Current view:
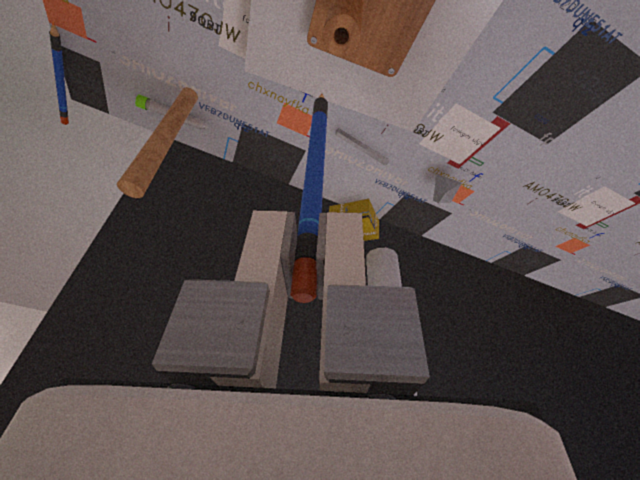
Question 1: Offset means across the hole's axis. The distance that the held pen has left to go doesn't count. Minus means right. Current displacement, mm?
4.9 mm
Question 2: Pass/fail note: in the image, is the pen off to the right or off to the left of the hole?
Off to the left
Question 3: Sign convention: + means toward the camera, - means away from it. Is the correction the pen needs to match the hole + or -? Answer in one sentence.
The correction is +.
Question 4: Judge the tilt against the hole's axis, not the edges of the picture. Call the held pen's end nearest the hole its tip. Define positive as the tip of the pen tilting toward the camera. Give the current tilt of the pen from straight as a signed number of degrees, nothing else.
-6
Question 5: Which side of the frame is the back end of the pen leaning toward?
Right
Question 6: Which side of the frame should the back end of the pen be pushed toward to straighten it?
Left
